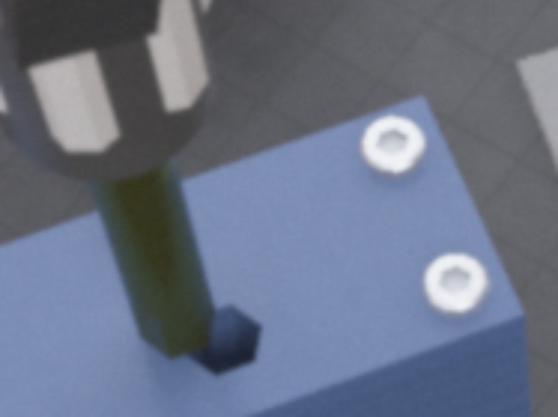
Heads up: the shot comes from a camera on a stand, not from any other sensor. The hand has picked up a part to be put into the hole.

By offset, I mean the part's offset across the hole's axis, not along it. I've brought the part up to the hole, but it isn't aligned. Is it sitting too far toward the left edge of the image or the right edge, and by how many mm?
The left edge, 4.1 mm
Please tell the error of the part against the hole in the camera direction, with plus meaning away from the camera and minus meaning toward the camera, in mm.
+2.8 mm
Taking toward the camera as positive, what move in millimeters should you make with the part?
2.8 mm
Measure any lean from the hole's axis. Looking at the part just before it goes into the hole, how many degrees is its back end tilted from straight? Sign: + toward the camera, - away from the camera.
+3°
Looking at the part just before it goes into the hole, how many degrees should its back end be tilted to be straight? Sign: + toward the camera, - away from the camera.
-3°
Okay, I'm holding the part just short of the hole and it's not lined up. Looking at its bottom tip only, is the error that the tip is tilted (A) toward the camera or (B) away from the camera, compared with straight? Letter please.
B
